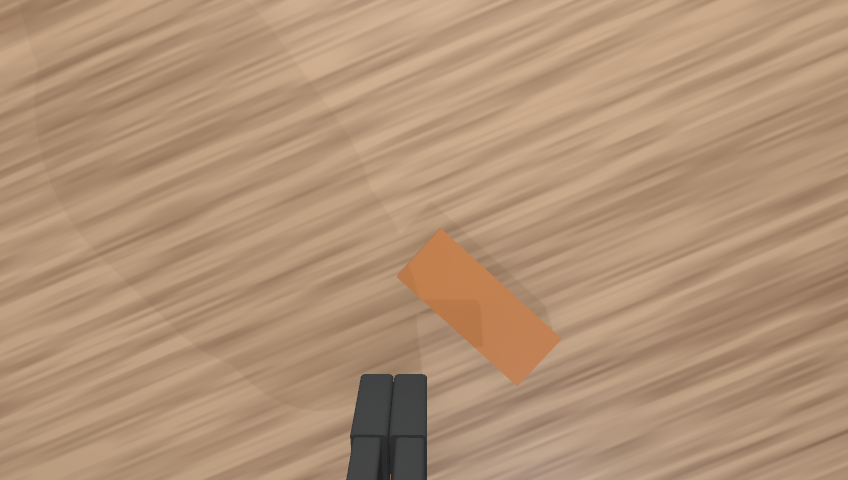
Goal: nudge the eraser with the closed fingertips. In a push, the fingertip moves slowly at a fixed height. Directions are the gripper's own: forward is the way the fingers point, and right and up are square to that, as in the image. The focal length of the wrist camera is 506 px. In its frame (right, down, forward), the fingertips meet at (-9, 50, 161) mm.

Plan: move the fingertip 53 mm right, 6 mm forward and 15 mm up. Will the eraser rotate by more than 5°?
Yes
